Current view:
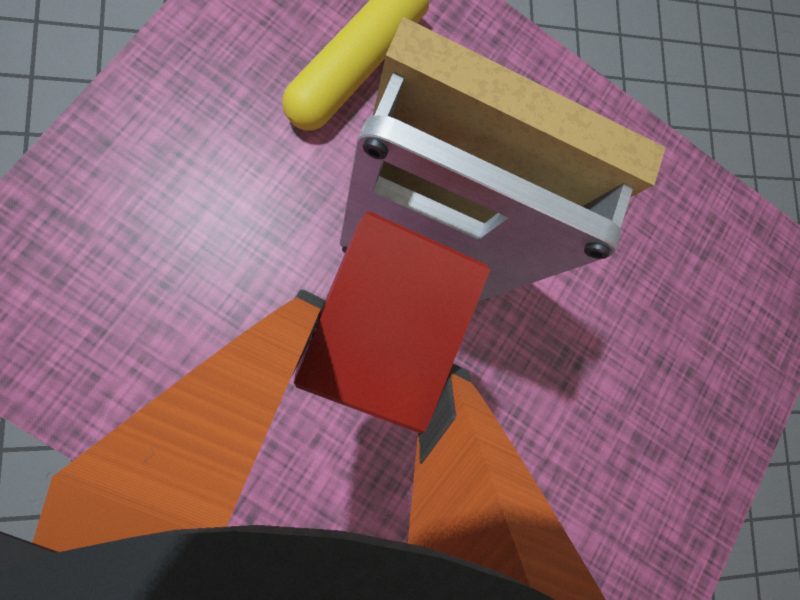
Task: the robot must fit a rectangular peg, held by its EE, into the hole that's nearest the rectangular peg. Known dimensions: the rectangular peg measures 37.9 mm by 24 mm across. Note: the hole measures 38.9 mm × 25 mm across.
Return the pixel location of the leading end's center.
(420, 243)
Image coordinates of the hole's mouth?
(435, 204)
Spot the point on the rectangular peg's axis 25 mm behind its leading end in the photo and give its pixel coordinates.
(388, 321)
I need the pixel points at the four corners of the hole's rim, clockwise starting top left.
(382, 160), (508, 217), (478, 239), (372, 192)
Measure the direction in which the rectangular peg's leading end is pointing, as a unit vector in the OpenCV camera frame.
[0.38, -0.92, 0.06]
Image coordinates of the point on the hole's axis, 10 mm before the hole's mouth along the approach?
(424, 233)
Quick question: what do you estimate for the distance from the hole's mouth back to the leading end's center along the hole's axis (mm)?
14.0
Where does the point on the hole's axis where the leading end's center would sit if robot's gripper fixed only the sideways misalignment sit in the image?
(419, 244)
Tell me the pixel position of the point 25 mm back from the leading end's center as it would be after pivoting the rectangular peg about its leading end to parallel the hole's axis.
(389, 320)
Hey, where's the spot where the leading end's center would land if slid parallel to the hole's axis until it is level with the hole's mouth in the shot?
(437, 201)
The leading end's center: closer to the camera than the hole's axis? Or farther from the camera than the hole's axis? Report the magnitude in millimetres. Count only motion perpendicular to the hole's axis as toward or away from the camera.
2.0 mm closer
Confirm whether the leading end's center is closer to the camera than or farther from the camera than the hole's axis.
Closer
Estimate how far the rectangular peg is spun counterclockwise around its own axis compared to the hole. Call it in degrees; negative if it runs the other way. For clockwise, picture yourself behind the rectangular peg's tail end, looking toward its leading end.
-4
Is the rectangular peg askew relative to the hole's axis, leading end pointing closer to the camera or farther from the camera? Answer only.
Closer
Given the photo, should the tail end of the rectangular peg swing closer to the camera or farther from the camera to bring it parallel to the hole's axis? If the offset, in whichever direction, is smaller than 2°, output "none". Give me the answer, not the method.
Closer
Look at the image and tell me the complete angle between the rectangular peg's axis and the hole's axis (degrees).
7
